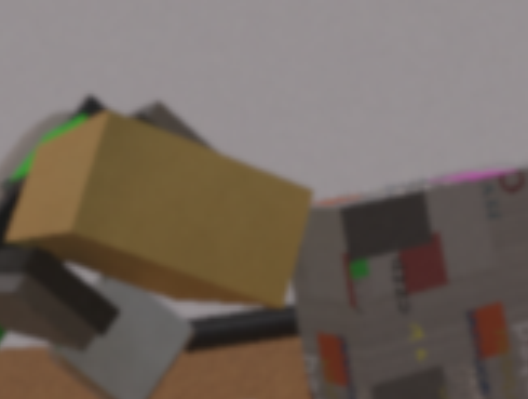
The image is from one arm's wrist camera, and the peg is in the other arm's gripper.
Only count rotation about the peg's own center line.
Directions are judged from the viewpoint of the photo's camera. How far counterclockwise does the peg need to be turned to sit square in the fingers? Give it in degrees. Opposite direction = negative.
-20

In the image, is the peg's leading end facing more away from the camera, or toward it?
Toward

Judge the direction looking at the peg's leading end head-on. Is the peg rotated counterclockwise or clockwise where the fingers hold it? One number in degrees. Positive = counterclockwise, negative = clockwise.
+20

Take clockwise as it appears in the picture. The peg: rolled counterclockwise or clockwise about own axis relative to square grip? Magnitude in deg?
20° counterclockwise

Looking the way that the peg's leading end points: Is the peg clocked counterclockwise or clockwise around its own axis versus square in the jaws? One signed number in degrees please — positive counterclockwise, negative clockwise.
-20
